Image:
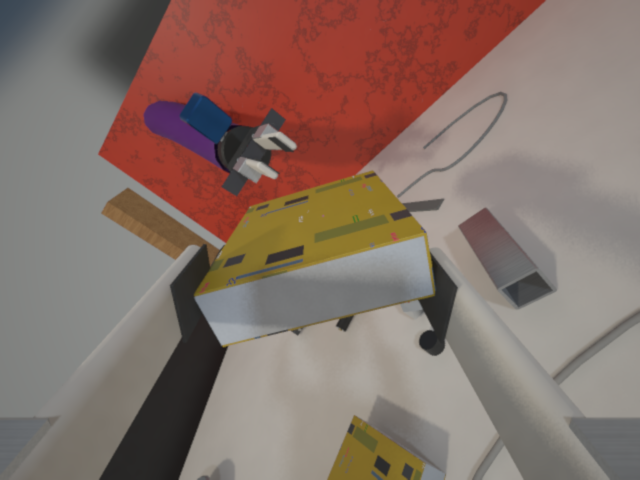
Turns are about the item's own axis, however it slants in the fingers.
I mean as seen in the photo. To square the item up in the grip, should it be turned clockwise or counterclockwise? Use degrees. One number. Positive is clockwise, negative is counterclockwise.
17
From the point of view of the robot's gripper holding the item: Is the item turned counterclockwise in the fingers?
Yes
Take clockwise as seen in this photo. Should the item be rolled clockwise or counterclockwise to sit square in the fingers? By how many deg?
Clockwise, 17°
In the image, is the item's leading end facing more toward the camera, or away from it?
Away
